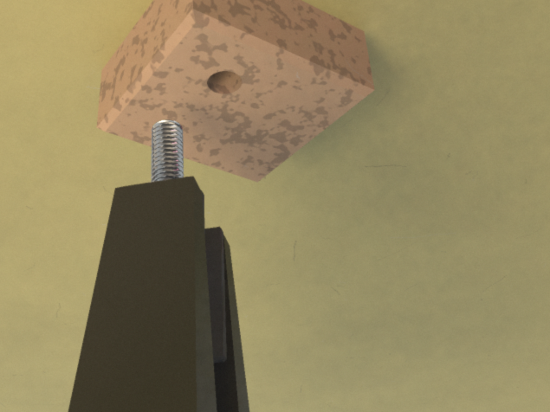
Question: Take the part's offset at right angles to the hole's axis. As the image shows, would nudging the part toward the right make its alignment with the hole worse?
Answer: No
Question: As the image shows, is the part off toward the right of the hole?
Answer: No
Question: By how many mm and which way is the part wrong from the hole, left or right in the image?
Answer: 11.0 mm left
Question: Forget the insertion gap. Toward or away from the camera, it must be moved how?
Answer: Toward the camera
